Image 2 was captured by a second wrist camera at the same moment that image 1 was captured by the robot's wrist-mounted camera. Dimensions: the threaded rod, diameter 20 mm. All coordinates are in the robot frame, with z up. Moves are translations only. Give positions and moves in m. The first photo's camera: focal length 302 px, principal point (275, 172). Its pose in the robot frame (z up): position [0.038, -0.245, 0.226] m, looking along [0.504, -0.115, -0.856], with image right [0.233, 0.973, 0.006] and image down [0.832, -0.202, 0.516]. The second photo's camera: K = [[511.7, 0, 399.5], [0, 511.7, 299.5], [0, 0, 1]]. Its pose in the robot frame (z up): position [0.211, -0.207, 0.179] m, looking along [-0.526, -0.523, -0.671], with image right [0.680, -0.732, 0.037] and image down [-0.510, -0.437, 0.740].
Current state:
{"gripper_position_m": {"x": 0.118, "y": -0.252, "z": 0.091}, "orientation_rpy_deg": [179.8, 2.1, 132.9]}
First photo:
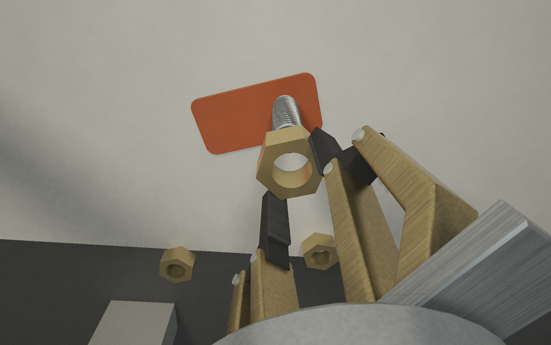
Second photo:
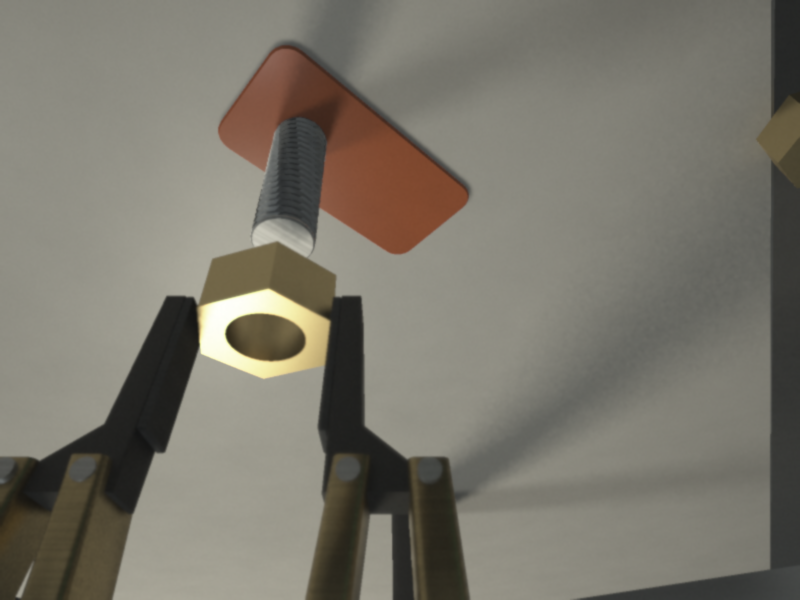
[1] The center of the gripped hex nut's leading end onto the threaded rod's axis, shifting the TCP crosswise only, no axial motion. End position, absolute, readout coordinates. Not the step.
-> {"x": 0.118, "y": -0.252, "z": 0.091}
